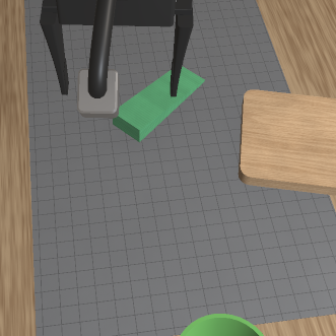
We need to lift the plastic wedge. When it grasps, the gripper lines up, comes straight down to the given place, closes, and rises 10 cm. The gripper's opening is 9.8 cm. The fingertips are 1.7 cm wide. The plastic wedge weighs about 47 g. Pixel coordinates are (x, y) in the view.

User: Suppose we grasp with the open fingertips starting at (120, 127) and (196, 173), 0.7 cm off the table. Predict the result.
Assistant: A finger hits the plastic wedge on the way in.
